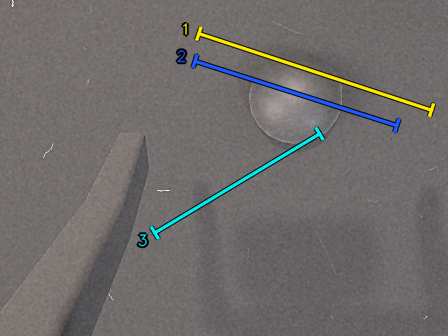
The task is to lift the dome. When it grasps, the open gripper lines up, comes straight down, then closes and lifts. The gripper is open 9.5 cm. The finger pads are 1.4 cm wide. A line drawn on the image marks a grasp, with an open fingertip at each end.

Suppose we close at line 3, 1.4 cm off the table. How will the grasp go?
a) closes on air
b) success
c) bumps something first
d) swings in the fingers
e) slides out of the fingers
c
